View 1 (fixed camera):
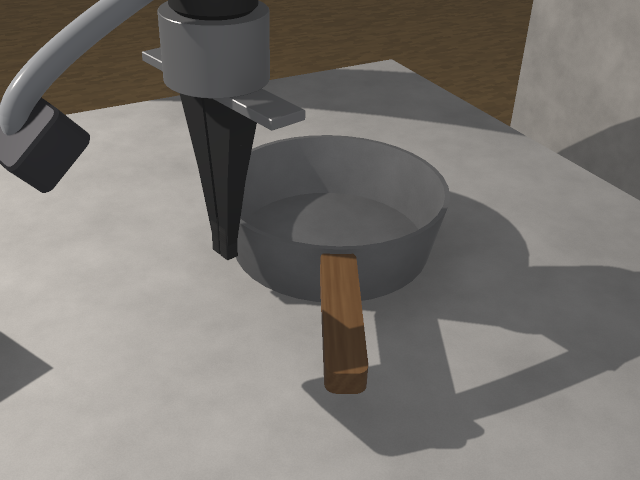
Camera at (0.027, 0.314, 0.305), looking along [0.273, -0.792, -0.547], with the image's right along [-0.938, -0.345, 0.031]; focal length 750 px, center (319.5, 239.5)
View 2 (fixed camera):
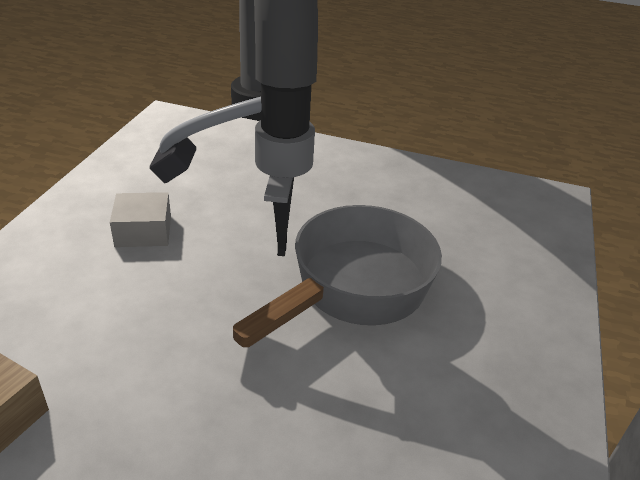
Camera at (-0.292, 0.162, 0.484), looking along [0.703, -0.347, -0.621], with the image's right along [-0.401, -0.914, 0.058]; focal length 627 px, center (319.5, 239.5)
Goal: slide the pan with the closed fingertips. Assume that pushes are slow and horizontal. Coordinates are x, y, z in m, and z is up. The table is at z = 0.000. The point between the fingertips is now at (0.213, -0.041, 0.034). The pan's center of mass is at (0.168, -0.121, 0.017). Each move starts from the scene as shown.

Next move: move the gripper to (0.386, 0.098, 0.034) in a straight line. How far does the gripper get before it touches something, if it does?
About 0.154 m

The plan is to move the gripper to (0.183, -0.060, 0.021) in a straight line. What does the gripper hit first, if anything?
The pan

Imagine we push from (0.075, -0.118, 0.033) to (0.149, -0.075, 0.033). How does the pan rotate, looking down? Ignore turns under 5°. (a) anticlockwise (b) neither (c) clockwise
c
